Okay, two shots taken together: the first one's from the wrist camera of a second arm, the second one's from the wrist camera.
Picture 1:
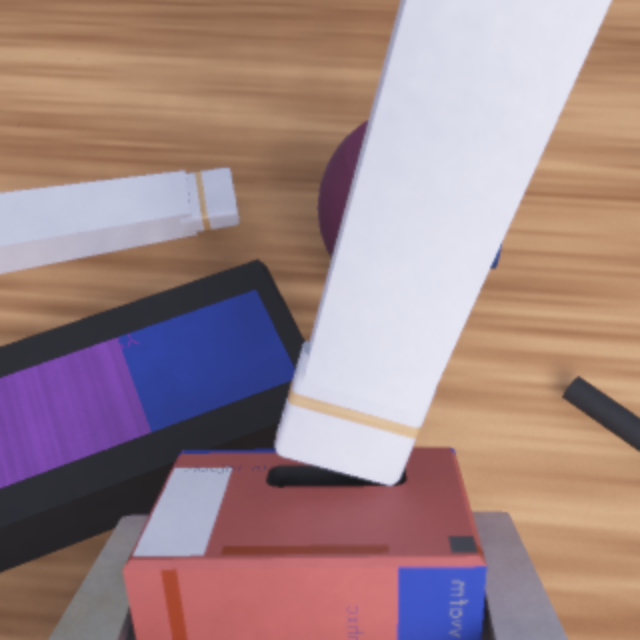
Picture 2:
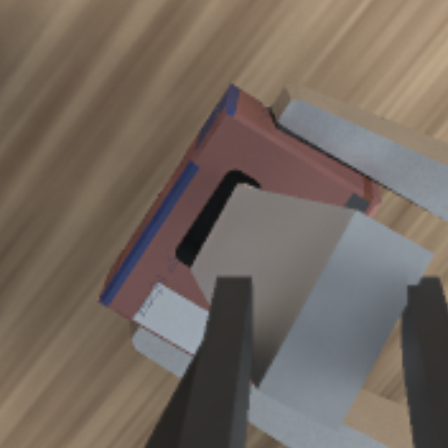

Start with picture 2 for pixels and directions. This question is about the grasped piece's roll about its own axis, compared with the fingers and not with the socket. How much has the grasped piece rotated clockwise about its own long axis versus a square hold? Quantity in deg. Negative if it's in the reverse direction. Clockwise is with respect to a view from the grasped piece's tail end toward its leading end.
+30
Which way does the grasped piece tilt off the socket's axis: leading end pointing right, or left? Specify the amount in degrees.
Left, 9°
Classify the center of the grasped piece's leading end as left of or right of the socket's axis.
Right
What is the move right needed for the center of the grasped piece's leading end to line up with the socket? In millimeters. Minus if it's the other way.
-2
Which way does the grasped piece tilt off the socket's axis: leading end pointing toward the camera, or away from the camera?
Away
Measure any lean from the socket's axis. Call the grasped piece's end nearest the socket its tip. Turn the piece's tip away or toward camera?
toward
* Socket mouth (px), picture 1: (336,475)
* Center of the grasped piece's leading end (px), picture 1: (336,462)
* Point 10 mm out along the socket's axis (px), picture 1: (334,408)
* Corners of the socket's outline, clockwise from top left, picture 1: (269,465), (404,463), (407,485), (264,487)
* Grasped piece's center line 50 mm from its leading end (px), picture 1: (479,57)
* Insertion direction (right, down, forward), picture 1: [0.02, 0.88, 0.47]
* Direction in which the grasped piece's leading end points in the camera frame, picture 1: [-0.30, 0.82, 0.48]
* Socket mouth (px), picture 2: (217,221)
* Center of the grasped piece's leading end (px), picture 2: (225,232)
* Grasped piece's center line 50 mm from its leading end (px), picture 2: (280,272)
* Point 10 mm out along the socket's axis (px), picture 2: (213,243)
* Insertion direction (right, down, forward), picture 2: [0.00, -0.31, 0.95]
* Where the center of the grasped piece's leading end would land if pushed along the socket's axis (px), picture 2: (226,226)
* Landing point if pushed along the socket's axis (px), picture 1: (336,481)
